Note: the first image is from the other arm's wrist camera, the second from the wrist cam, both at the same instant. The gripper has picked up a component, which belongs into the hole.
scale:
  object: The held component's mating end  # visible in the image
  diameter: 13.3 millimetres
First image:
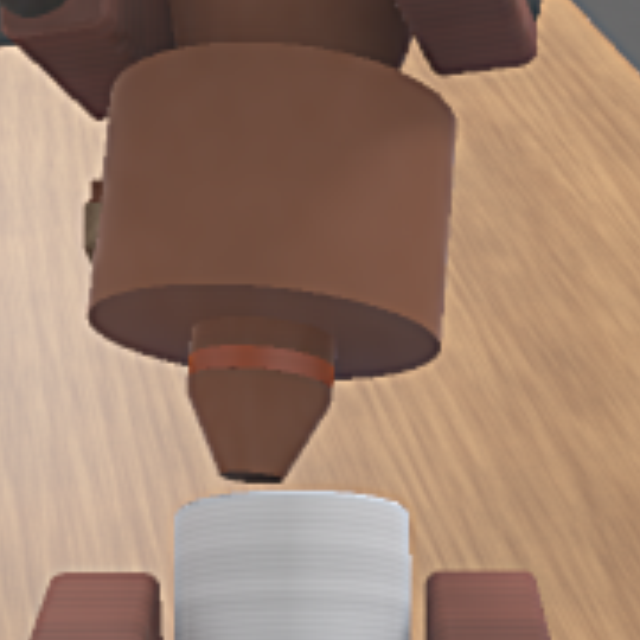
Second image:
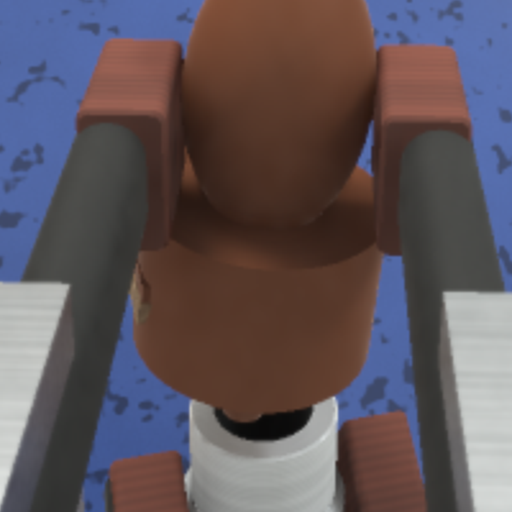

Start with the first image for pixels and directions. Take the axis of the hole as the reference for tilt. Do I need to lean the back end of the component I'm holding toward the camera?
No.
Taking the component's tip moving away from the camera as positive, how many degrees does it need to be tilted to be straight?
-1.8°
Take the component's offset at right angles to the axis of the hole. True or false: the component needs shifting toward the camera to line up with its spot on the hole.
False
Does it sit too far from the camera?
No.
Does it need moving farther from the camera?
Yes.
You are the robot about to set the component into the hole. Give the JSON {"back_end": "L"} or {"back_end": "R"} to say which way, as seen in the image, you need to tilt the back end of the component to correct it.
{"back_end": "L"}
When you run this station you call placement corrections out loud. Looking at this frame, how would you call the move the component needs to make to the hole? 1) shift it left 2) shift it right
2
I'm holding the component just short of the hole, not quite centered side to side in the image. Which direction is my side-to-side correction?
Rightward.
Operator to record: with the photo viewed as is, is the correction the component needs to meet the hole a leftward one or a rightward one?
Rightward
